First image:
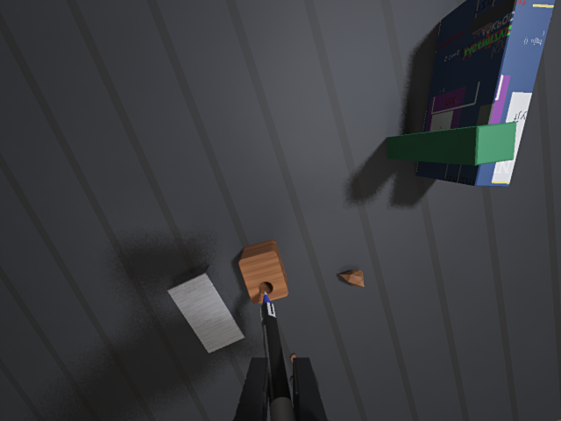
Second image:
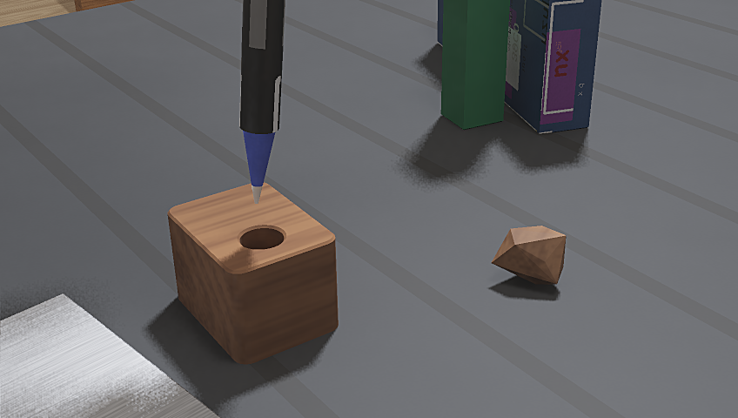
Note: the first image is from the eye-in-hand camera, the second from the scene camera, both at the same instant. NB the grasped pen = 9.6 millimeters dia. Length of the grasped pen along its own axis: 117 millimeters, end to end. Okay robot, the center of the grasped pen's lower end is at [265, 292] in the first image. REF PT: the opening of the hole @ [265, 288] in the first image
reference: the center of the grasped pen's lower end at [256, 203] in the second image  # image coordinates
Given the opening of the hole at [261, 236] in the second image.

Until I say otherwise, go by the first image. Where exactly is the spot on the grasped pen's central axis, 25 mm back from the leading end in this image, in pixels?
[267, 312]

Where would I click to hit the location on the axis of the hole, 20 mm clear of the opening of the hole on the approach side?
[264, 303]

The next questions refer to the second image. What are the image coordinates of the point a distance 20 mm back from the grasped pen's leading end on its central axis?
[259, 128]

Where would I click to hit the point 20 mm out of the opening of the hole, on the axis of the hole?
[256, 165]

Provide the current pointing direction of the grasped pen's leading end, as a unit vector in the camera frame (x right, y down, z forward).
[-0.08, 0.89, 0.44]

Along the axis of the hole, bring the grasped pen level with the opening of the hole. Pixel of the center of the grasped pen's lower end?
[258, 233]

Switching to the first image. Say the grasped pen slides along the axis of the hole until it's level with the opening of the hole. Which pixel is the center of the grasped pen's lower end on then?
[265, 286]

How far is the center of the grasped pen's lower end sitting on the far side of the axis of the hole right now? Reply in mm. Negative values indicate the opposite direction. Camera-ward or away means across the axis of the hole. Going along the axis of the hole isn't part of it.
-2.1

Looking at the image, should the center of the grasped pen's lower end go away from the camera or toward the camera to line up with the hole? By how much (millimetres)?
away, 2.1 mm

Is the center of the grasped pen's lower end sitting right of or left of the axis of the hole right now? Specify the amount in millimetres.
left, 0.4 mm

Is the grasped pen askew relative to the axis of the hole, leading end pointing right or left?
left

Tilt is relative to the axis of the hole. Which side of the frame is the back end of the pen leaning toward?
Right
